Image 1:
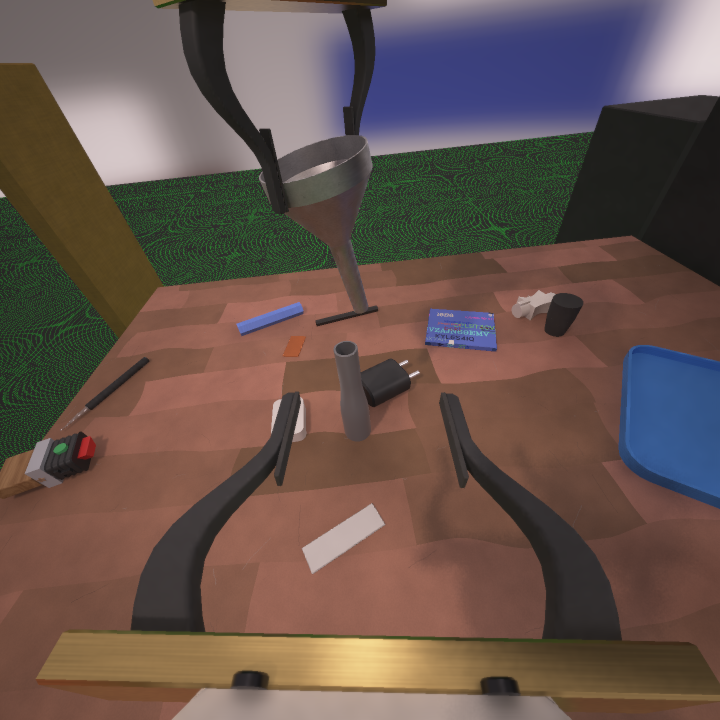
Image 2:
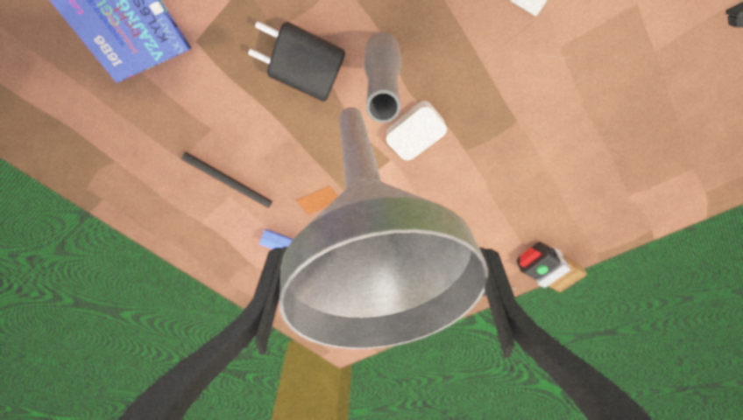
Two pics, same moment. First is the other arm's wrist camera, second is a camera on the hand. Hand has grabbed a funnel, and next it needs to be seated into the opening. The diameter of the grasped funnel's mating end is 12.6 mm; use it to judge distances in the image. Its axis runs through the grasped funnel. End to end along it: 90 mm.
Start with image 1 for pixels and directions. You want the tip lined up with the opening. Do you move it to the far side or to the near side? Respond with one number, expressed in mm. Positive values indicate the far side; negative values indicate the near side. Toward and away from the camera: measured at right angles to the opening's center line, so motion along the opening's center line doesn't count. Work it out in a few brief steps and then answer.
Image 1: tip at (361, 308), opening at (345, 348)
Image 2: tip at (350, 117), opening at (383, 107)
Let g be the gap along the axis, d the offset away from image 1's camera, and s the offset to the right in image 1
s ≈ 14.0 mm
In image 1 it looks 24.6 mm out along the axis: 0.75 g + 0.66 d - 0.03 s = 24.6
In image 2 it looks -14.0 mm across the axis (right is positive): -0.79 d - 0.61 s = -14.0
Solving: g = 27.3 mm, d = 6.9 mm
Answer: -6.9

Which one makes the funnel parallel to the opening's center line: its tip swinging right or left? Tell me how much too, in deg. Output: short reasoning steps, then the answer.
Tip at (361, 308)
50 mm back along its center line: (338, 238)
If it were straight, that would be at (354, 233)
The difference has a component of 16.2 px left
At about 1.81 px/mm, that's 16.2 / 1.81 = 9.0 mm
Its tail end leans asin(9.0 / 50) = 10° that way, so its tip points right
Answer: Left, 10°

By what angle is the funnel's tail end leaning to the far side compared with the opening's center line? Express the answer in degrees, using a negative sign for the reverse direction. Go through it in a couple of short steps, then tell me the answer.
Tip at (361, 308)
50 mm back along its center line: (338, 238)
If it were straight, that would be at (354, 233)
The difference has a component of 2.0 px to the near side
At about 0.73 px/mm, that's 2.0 / 0.73 = 2.7 mm
Its tail end leans asin(2.7 / 50) = 3° that way, so its tip points to the far side
Answer: -3

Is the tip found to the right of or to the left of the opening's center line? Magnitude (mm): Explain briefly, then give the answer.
Tip at (361, 308), opening at (345, 348)
Gap along the axis ≈ 27.2 mm
Pushed straight in, it lands at (364, 339)
Its miss has a component of 19.6 px right
Scale that way ≈ 1.4 px/mm
Offset = 19.6 / 1.4 = 14.0 mm
Answer: Right, 14.0 mm
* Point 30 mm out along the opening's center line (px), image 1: (340, 313)
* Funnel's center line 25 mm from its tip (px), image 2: (357, 151)
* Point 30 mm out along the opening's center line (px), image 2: (383, 134)
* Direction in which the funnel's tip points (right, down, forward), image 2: [-0.14, -0.69, 0.71]
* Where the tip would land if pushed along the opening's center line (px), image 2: (354, 94)

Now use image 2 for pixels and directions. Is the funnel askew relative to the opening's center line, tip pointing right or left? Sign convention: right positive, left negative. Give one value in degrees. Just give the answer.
-9

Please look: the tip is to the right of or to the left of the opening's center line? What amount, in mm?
Left, 14.6 mm

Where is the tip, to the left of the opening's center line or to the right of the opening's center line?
Left
